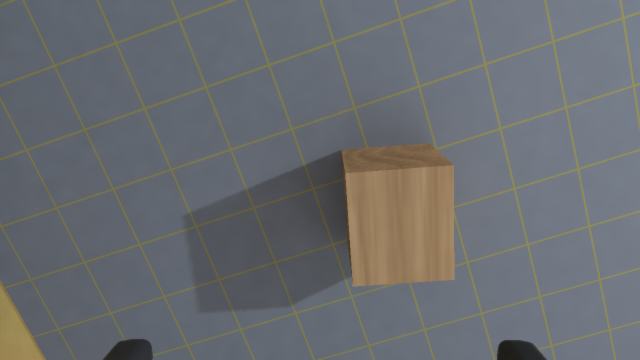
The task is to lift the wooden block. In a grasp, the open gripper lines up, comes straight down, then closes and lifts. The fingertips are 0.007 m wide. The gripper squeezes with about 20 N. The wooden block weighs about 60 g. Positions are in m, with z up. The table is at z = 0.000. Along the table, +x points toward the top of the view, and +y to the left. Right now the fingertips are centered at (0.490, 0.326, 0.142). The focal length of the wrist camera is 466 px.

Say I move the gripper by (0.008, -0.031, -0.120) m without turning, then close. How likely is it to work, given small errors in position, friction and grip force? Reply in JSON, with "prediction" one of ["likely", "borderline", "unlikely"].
{"prediction": "likely"}

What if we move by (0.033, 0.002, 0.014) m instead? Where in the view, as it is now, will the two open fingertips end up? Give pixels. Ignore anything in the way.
(87, 226) and (535, 226)

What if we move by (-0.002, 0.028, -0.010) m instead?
(49, 330) and (359, 330)

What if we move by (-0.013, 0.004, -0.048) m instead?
(195, 291) and (424, 291)

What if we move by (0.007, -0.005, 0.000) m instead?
(171, 322) and (523, 322)
